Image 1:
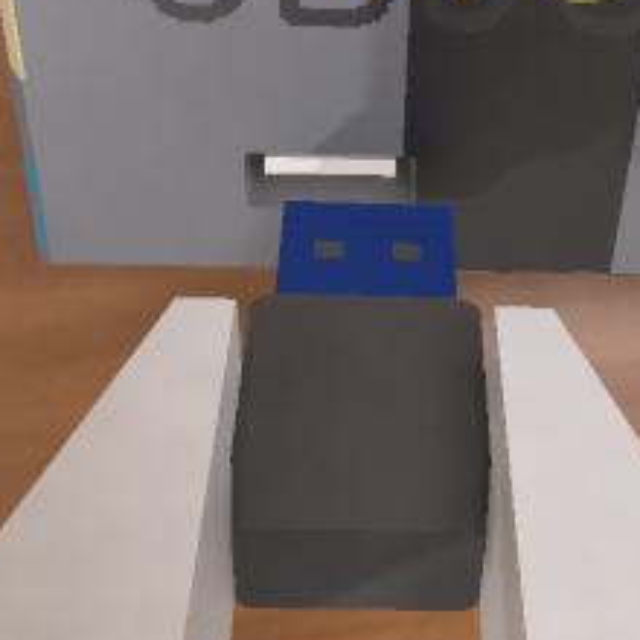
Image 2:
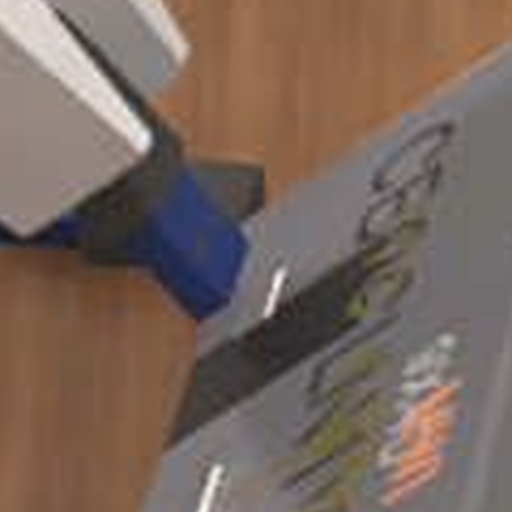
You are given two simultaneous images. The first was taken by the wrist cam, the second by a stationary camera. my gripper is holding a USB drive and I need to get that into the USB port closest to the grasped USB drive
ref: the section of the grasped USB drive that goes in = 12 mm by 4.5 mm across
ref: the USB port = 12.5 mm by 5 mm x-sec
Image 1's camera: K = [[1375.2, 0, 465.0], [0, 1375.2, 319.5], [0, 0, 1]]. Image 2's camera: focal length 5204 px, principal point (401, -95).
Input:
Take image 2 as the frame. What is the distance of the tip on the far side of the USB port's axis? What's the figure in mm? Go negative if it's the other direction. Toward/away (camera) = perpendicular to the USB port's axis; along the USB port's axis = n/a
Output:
-2

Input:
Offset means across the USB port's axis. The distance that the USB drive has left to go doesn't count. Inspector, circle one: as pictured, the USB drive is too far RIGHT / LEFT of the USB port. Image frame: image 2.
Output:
Left

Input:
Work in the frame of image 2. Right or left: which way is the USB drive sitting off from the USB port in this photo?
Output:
left

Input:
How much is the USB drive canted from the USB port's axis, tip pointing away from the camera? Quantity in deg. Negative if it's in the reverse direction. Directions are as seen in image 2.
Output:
-1

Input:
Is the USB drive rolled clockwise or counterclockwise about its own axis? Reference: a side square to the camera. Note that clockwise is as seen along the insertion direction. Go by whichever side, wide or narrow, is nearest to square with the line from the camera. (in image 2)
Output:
clockwise
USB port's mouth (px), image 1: (330, 182)
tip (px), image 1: (368, 226)
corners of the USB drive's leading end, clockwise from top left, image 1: (284, 198), (453, 204), (449, 253), (285, 248)
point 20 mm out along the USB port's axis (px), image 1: (324, 367)
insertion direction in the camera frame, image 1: [-0.06, -0.66, 0.75]
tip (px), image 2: (224, 284)
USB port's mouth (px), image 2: (262, 293)
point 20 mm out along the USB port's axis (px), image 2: (133, 152)
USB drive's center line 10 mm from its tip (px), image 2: (160, 213)
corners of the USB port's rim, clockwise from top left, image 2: (255, 272), (291, 248), (270, 314), (233, 338)
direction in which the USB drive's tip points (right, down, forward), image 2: [0.64, 0.73, 0.25]
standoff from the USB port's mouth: 4 mm
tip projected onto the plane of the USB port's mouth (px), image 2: (250, 312)
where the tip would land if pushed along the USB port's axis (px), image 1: (368, 193)
